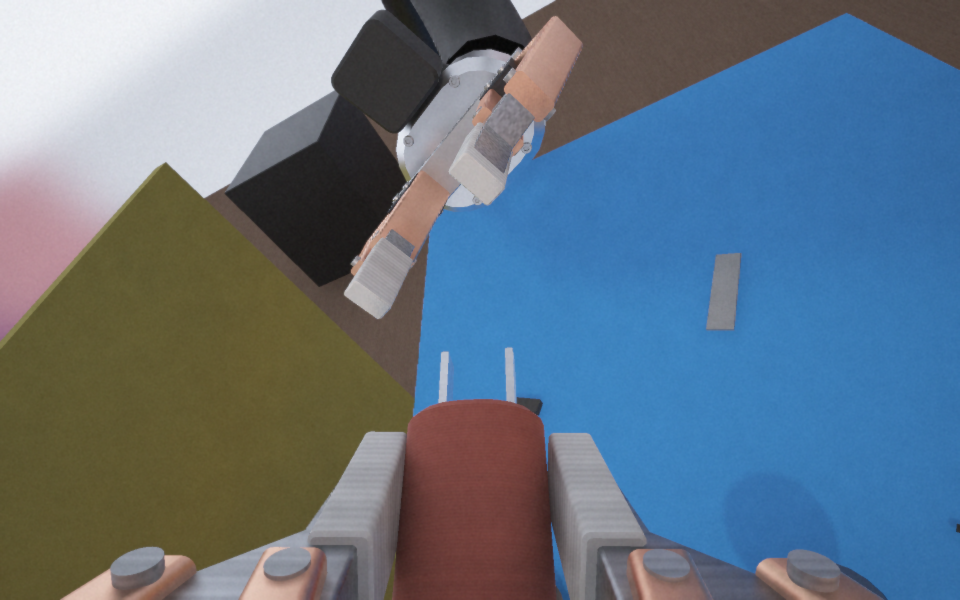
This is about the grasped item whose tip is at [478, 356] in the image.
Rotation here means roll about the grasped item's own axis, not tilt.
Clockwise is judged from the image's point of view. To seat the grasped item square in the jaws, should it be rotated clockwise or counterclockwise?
Clockwise
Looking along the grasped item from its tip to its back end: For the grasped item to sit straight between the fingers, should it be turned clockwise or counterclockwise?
Counterclockwise
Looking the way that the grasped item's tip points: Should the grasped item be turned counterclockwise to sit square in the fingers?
No
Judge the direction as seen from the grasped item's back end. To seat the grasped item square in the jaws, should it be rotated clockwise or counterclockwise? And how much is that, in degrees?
Clockwise, 8°
